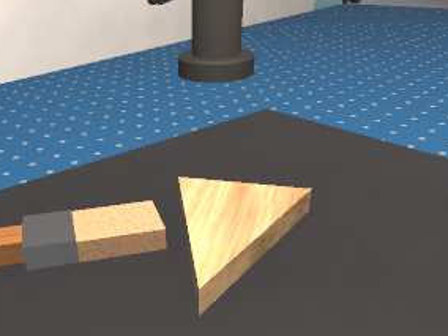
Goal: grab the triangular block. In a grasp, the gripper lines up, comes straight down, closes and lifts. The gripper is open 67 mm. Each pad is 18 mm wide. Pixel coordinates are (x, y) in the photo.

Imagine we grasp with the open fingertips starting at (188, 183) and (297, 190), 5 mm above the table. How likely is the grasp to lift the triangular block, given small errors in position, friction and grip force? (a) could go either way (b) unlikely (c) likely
b
